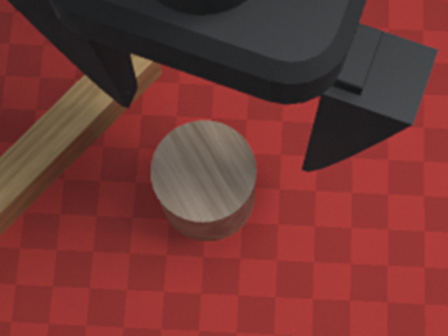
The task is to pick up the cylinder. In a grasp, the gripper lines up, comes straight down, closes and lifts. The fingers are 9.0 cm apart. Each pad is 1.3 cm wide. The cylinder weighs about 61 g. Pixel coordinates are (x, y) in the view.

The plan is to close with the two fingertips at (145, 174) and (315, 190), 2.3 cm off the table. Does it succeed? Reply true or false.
true
